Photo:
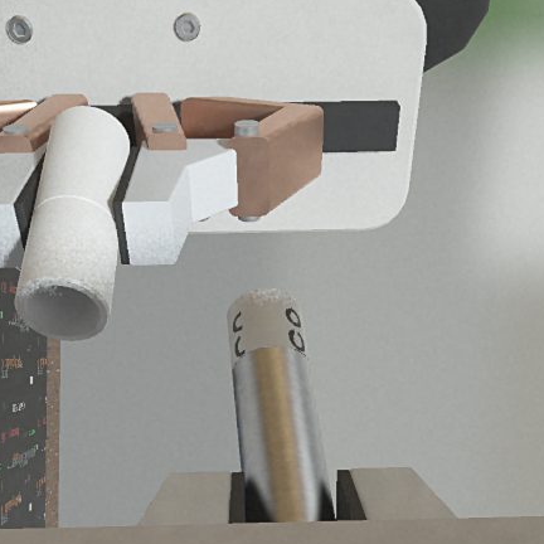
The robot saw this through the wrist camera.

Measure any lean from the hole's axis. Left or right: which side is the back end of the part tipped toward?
Right
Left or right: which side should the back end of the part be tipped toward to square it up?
Left
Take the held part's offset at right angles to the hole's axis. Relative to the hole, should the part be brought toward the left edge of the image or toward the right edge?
It should be brought toward the left edge.
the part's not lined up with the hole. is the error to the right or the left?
to the right
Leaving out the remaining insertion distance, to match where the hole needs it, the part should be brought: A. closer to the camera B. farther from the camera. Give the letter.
B
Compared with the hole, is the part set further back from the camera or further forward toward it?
Further forward
